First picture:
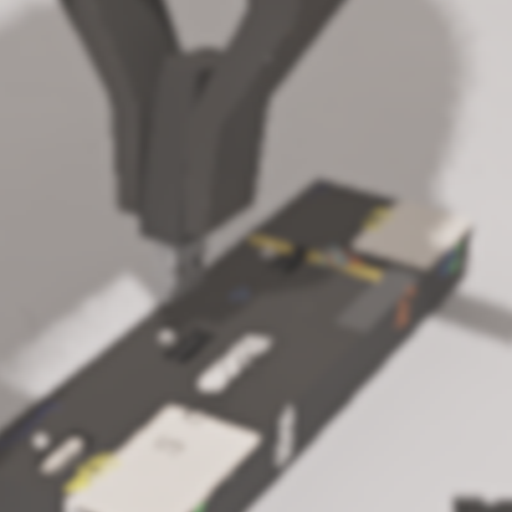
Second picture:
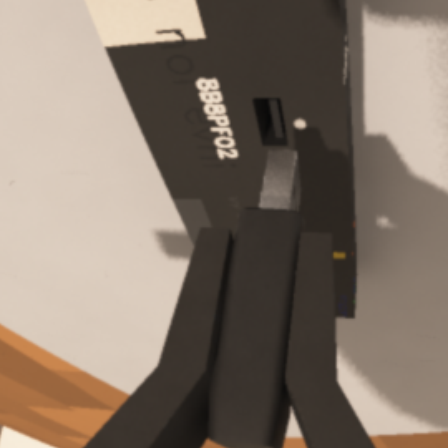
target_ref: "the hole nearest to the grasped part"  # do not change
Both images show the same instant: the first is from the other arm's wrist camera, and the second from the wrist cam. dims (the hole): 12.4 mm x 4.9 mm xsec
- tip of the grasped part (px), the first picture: x=175, y=290
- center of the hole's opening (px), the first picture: x=190, y=345
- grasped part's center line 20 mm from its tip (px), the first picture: x=187, y=189
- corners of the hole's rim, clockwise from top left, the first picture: x=162, y=356, x=195, y=327, x=218, y=335, x=184, y=364
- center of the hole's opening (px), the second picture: x=271, y=123
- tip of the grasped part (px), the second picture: x=285, y=169
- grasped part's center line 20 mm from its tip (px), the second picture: x=269, y=281
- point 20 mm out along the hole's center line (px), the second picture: x=255, y=214
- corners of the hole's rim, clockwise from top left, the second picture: x=251, y=98, x=280, y=97, x=288, y=146, x=262, y=146
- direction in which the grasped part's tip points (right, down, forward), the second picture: [0.11, -0.90, 0.42]
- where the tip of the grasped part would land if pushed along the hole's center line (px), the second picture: x=292, y=124
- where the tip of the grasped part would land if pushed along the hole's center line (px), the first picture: x=174, y=339
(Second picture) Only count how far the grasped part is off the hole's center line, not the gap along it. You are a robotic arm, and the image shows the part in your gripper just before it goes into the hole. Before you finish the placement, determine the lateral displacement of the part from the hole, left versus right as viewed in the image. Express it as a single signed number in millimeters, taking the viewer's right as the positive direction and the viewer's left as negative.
+3.7 mm
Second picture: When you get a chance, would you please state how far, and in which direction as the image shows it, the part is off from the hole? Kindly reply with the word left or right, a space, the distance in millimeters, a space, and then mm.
right 3.7 mm
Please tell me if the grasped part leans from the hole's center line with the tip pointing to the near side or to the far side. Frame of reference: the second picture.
near side
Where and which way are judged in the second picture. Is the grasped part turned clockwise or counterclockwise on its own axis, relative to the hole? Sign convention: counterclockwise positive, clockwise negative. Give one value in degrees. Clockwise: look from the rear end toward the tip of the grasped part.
-2.9
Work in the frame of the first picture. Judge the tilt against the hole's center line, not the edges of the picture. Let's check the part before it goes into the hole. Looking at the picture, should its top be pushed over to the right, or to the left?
Left
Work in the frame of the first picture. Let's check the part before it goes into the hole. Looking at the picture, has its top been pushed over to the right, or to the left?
Right
